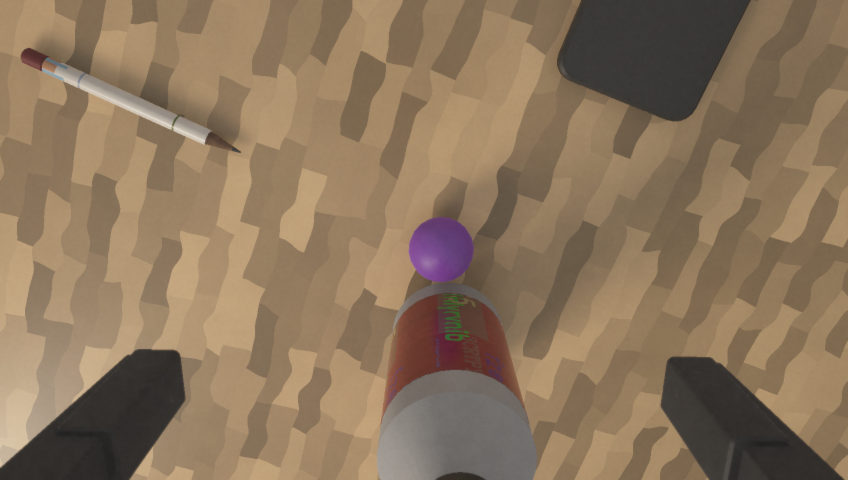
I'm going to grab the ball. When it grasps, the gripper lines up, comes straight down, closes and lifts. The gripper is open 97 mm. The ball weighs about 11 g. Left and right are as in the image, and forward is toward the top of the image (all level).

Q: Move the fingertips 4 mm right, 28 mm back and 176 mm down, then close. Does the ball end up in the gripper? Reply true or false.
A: true
